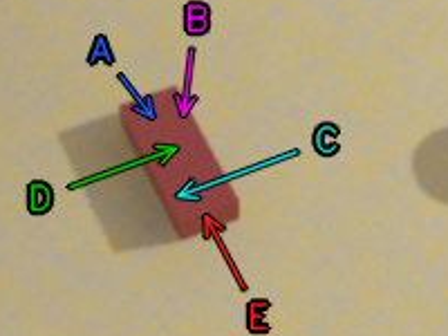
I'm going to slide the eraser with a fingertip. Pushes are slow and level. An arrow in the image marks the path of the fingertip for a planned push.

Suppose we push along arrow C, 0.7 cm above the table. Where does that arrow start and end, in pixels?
From (296, 152) to (178, 196)

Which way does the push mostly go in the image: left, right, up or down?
left

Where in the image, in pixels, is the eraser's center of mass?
(178, 161)

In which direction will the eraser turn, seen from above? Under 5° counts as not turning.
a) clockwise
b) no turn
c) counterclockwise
a
